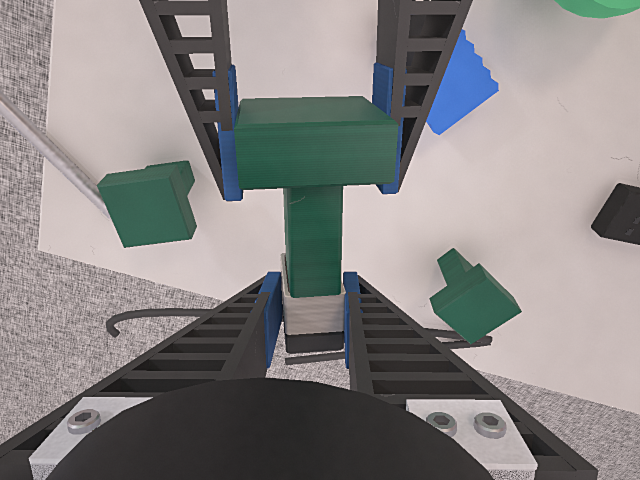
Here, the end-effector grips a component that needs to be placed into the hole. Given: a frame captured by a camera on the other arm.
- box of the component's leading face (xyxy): [285, 251, 341, 298]
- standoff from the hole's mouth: 1 mm
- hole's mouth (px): (310, 271)
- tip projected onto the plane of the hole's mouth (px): (311, 275)
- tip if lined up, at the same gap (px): (310, 268)
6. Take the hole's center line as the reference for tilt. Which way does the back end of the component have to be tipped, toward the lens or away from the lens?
Away from the lens
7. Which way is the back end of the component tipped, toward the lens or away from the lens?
Toward the lens
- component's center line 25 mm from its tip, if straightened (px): (311, 206)
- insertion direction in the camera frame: [0.00, 0.92, 0.39]
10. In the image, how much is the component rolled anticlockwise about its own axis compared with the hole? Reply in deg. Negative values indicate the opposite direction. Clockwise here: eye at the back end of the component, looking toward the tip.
0
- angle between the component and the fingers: 0 deg
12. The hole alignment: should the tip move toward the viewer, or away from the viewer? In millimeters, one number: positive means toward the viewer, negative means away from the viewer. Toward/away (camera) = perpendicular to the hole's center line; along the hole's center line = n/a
-3
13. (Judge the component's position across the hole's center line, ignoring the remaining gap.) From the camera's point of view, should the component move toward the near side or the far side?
Toward the far side.
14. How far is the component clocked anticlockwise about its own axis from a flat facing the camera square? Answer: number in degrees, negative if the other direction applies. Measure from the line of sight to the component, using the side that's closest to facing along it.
6
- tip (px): (311, 273)
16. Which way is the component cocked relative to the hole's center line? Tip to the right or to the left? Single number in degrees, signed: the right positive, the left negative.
0
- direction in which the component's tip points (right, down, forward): [0.00, 0.90, 0.44]
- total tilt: 3 deg
